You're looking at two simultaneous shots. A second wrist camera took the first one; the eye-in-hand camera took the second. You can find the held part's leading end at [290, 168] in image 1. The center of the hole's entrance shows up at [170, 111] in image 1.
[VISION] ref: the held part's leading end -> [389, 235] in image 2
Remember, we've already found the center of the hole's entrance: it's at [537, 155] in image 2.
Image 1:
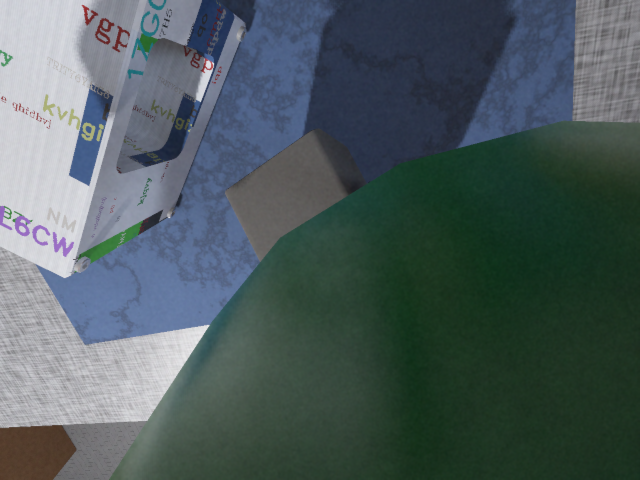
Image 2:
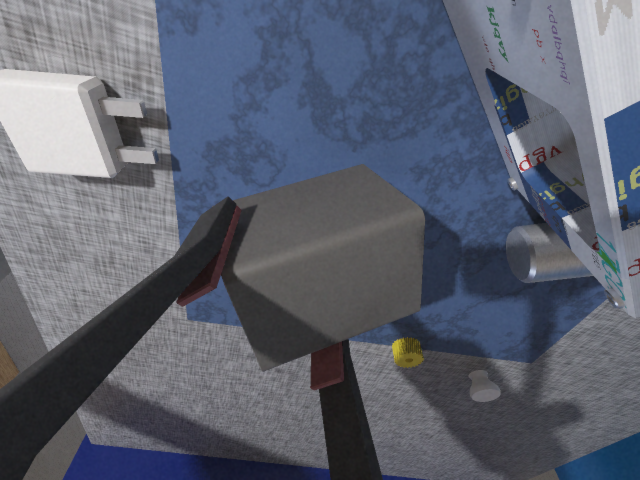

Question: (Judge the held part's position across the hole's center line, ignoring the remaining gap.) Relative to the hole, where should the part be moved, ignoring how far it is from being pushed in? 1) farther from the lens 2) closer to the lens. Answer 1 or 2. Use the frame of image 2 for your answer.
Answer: 2
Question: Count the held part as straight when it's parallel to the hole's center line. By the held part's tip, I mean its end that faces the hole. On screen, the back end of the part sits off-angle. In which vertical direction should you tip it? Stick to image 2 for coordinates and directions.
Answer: Down
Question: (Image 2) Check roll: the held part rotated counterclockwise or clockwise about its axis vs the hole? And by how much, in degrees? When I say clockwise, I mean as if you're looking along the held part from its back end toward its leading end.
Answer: Clockwise, 1 degree
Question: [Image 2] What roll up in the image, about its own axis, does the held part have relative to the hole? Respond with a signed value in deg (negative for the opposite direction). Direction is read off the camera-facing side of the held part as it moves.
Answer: -1
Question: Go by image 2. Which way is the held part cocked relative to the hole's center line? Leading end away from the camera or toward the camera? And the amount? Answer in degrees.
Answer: Away, 34 degrees
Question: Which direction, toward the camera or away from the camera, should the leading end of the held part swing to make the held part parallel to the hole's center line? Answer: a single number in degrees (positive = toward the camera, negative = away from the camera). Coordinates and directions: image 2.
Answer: 34
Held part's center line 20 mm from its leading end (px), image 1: [310, 206]
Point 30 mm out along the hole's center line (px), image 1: [232, 146]
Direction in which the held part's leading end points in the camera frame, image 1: [-0.46, -0.88, 0.06]
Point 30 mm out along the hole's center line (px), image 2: [451, 199]
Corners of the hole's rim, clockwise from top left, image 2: [481, 64], [570, 116], [602, 260], [521, 176]
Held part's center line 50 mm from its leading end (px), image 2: [273, 273]
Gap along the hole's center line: 57.4 mm
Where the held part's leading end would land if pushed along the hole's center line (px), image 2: [536, 161]
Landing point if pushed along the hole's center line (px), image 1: [176, 102]
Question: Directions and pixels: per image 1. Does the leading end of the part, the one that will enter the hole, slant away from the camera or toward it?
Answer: away
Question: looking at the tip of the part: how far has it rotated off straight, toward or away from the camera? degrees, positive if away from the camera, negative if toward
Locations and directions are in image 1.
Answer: +15°
